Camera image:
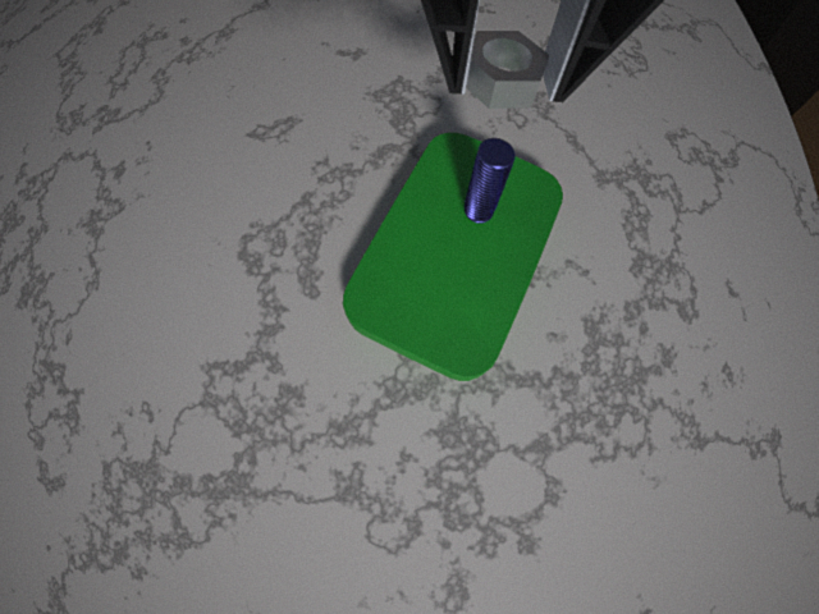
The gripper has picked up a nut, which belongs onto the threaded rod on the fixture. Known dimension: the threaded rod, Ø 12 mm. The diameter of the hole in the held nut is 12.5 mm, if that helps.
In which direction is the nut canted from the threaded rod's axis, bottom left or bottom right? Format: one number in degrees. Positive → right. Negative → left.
0
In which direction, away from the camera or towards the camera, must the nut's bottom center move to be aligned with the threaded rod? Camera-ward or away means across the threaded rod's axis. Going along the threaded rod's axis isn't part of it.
towards
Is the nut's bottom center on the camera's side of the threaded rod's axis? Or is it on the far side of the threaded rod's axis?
far side
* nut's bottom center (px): [500, 82]
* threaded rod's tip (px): [497, 152]
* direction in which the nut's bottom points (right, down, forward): [-0.01, 0.29, 0.96]
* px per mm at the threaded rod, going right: 3.3
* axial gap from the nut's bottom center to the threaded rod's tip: 25.5 mm
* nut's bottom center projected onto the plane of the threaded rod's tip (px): [486, 138]
